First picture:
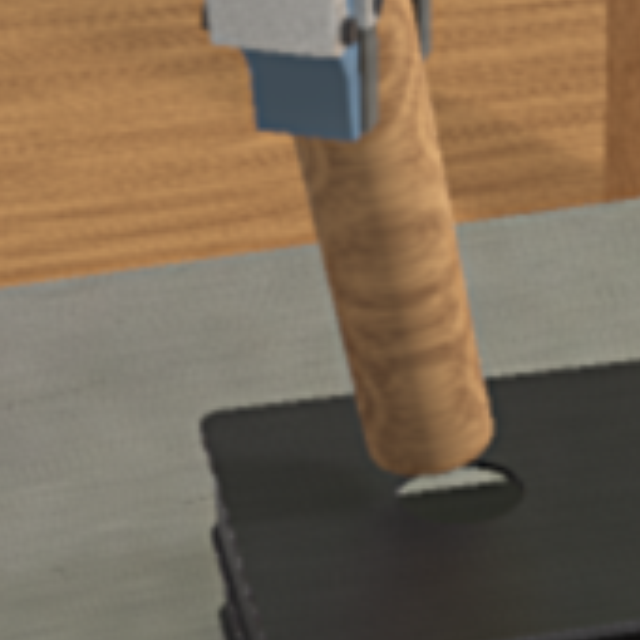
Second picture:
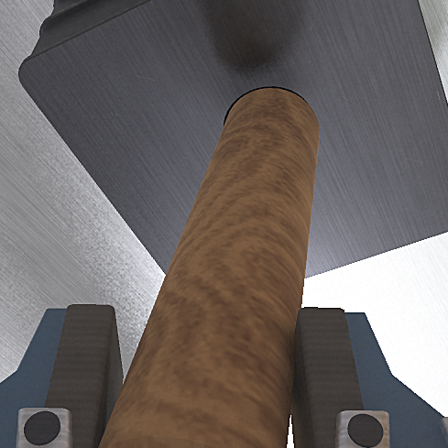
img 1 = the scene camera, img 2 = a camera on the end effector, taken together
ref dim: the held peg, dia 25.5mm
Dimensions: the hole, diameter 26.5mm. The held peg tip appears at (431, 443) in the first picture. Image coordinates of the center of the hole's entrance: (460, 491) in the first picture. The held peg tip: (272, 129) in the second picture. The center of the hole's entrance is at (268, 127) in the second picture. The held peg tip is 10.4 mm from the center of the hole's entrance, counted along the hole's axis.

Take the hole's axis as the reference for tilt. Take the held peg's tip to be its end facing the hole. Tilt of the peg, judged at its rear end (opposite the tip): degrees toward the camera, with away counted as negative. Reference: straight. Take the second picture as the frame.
7°
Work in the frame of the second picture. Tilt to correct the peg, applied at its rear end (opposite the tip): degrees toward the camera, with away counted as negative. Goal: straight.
-7°
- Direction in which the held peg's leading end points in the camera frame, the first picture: [0.10, 0.71, 0.70]
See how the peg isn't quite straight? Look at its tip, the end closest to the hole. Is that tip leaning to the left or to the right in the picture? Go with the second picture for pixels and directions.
Right
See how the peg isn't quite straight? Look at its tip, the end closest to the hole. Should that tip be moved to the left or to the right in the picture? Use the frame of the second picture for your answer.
Left
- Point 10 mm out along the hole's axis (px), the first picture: (459, 448)
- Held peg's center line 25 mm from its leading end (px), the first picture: (409, 342)
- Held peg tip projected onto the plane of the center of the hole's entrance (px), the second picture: (270, 109)
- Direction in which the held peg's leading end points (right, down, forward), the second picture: [0.17, -0.55, 0.82]
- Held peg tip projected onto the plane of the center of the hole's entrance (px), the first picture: (433, 488)
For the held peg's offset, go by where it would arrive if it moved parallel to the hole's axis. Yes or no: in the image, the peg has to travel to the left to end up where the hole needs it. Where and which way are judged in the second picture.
Yes
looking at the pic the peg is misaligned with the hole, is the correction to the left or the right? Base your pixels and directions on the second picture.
to the left
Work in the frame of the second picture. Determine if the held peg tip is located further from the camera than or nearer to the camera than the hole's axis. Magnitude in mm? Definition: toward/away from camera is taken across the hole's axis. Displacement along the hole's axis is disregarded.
6 mm nearer
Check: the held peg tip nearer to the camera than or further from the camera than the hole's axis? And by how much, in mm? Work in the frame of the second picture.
6 mm nearer
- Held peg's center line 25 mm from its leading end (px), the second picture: (261, 175)
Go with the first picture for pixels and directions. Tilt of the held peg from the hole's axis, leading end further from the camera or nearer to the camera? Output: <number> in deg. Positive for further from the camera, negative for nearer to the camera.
9
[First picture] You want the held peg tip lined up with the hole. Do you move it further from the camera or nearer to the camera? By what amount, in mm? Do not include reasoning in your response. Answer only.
1 mm nearer
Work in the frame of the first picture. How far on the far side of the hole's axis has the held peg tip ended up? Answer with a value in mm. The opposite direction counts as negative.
1
